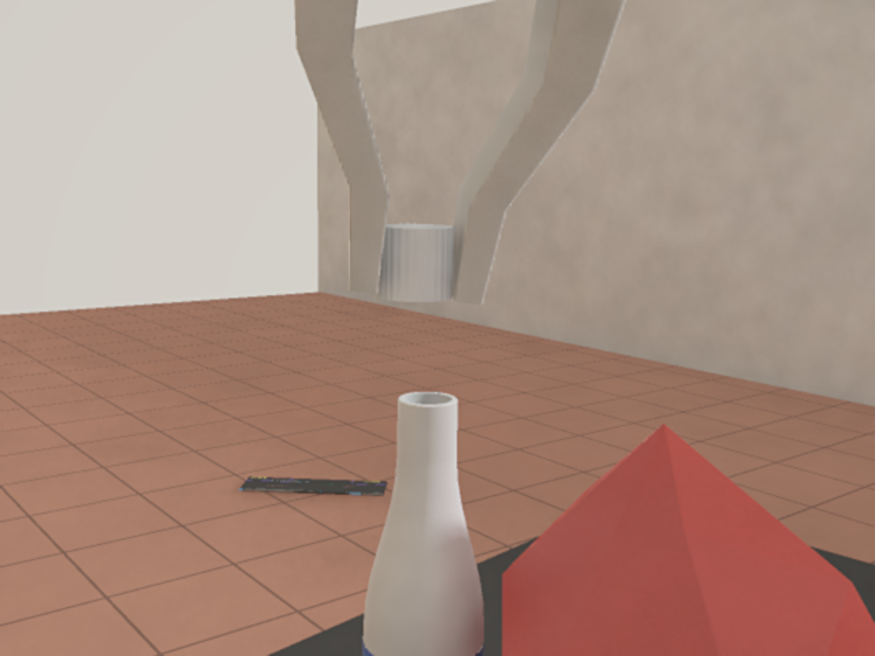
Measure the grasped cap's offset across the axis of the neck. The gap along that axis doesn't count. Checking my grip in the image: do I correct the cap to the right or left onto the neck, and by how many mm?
Right, 3 mm
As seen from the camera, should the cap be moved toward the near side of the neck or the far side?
near
